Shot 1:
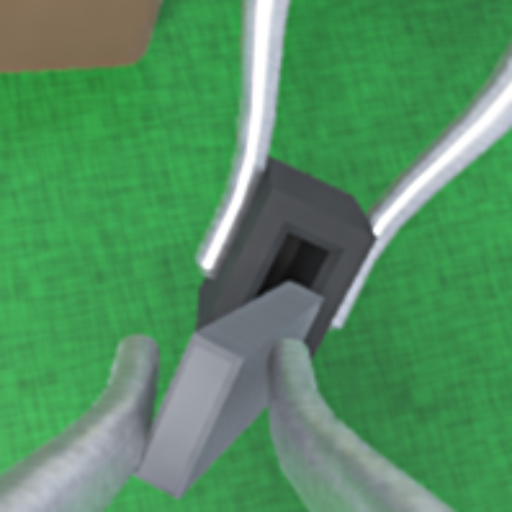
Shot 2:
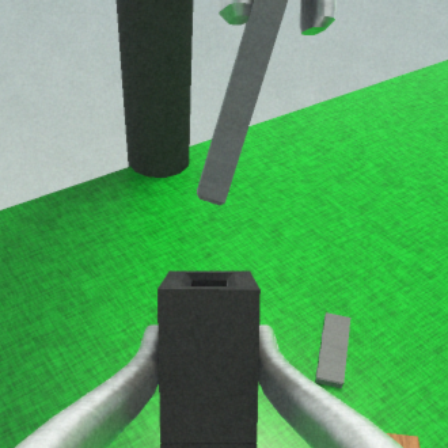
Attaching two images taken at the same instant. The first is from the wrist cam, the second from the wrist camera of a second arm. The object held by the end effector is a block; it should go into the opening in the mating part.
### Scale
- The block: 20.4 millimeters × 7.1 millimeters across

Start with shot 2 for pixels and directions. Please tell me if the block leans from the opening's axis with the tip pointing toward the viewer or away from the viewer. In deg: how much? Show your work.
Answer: If it were straight, the block would be seen about 90° from end-on
It's seen about 87° from end-on
Its back end leans 90 - 87 = 3° toward the viewer, so its tip points away from the viewer
=> Away, 3 deg

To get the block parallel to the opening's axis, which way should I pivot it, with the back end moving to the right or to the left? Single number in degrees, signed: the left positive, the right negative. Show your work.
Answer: Tip at x=208, y=199
30 mm back along its center line: x=245, y=79
If it were straight, that would be at x=209, y=75
The difference has a component of 36.0 px to the right
At about 4.06 px/mm, that's 36.0 / 4.06 = 8.9 mm
Its back end leans asin(8.9 / 30) = 17° that way, so its tip points to the left
=> 17

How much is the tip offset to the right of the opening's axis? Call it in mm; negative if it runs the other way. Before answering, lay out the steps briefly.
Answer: Tip at x=208, y=199, opening at x=209, y=278
Gap along the axis ≈ 20.3 mm
Pushed straight in, it lands at x=208, y=277
Its miss has a component of 0.4 px to the left
Scale that way ≈ 3.77 px/mm
Offset = 0.4 / 3.77 = 0.1 mm
=> -0.1

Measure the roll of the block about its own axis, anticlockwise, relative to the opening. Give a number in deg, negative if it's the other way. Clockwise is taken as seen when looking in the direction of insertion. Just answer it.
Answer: 2

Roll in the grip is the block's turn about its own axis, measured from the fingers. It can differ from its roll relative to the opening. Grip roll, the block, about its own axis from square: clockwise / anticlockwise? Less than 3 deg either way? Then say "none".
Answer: Clockwise

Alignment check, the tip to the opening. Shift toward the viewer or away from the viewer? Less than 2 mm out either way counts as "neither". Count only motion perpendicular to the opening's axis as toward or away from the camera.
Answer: Toward

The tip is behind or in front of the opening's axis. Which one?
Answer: Behind
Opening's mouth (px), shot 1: x=284, y=292
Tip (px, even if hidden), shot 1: x=284, y=337
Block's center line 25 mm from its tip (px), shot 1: x=257, y=359
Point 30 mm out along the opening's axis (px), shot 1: x=293, y=343
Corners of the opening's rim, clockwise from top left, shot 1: x=288, y=233, x=331, y=253, x=280, y=349, x=238, y=330
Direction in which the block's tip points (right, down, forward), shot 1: [0.27, -0.14, 0.95]
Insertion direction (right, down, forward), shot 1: [0.03, -0.33, 0.94]
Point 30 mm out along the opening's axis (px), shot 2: x=209, y=159
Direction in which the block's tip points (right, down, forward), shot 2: [-0.30, 0.92, 0.27]
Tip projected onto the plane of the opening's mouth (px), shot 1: x=279, y=304

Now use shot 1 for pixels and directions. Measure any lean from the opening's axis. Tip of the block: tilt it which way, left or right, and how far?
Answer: 12° to the left

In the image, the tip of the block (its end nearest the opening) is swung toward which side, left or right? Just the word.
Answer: right
